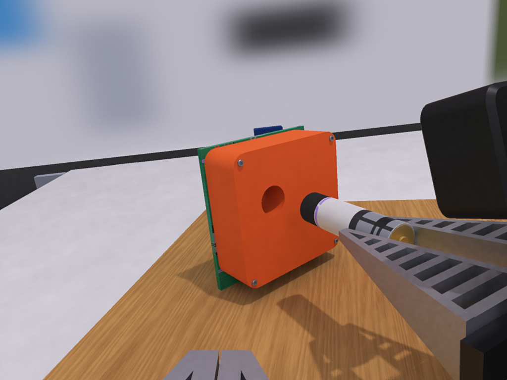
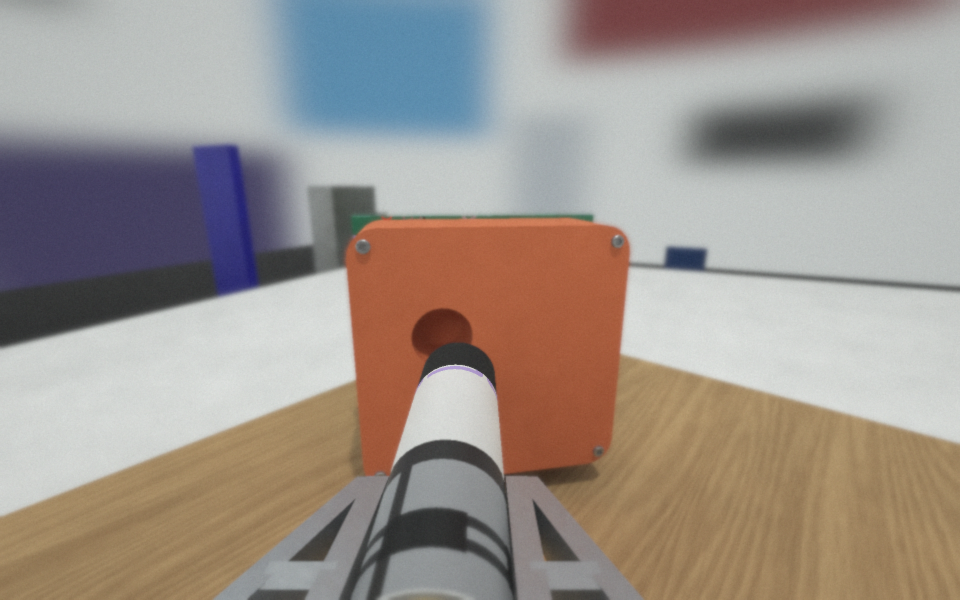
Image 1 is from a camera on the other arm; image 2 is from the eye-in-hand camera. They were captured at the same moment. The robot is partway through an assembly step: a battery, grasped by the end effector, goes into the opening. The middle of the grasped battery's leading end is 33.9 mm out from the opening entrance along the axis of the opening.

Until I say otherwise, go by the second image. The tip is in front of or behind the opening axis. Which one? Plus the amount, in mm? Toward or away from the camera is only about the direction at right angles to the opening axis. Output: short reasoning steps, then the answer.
The second image: tip at [458, 375], opening at [442, 337]
The first image: tip at [312, 207], opening at [273, 200]
Let g be the gap along the axis, d the offset away from the second image's camera, and s the offset to the right in the second image
s ≈ 1.6 mm
In the second image it looks 10.3 mm out along the axis: 0.36 g + 0.93 d - 0.02 s = 10.3
In the first image it looks 23.2 mm out along the axis: 0.68 g + 0.48 d + 0.55 s = 23.2
Solving: g = 34.4 mm, d = -2.2 mm
So: In front, 2.2 mm
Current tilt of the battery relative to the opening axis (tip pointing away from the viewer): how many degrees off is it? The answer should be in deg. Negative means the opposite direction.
+2
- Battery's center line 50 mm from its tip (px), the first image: [375, 232]
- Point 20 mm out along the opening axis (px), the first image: [294, 206]
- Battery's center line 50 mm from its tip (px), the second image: [441, 539]
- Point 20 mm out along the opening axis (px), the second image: [448, 361]
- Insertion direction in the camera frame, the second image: [-0.18, -0.26, 0.95]
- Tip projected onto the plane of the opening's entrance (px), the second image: [445, 331]
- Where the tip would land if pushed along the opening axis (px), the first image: [274, 196]
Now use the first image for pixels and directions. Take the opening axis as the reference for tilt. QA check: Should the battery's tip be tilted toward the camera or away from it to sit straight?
The tip should be tilted 9° toward the camera.
